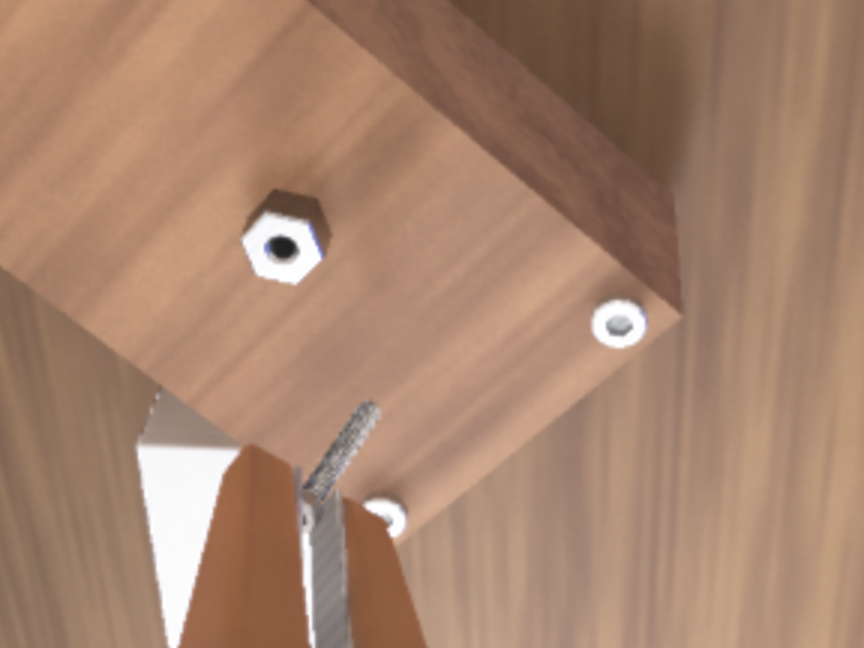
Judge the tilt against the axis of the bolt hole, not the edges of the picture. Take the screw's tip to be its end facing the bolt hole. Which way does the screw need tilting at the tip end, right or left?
Left
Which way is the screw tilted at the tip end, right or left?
Right
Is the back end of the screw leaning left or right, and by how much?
Left, 13°
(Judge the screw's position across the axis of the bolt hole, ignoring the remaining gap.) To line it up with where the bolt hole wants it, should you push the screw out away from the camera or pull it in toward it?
Pull in
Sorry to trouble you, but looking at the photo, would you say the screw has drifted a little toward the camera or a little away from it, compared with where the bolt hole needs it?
away
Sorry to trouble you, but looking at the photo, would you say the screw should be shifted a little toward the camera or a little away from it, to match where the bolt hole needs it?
toward
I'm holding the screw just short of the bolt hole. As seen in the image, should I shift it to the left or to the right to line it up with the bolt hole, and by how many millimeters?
To the left, 15 mm
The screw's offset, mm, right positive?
15 mm
